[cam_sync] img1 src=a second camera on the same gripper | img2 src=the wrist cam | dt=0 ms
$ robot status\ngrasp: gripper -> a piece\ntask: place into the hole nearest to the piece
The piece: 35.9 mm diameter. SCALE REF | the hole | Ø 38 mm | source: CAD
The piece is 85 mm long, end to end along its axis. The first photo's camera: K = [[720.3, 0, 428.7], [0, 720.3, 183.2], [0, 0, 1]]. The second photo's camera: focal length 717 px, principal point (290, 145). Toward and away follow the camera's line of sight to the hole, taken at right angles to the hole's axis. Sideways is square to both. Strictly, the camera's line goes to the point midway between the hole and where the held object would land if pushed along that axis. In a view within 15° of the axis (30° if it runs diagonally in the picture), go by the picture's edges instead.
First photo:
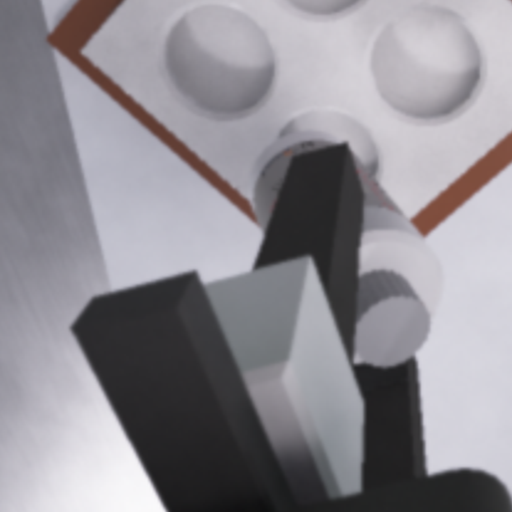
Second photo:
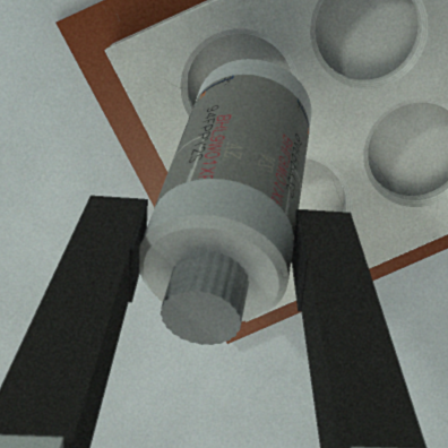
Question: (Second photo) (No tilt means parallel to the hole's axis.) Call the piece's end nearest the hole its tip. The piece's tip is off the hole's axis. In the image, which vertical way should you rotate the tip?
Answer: Down

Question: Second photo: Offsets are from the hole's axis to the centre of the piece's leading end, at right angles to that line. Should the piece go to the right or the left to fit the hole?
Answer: It should go to the left.

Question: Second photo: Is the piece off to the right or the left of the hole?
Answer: It's off to the right.

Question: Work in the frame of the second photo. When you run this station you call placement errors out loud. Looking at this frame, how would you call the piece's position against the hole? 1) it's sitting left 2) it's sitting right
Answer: 2

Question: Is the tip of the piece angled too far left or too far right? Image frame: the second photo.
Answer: Too far right

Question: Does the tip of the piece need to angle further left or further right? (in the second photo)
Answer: Further left
